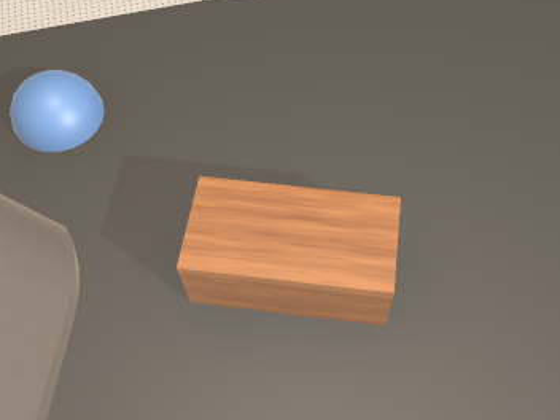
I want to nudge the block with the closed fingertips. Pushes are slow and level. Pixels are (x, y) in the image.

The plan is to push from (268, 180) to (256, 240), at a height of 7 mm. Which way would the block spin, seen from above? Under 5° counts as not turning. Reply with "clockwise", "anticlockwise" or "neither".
anticlockwise
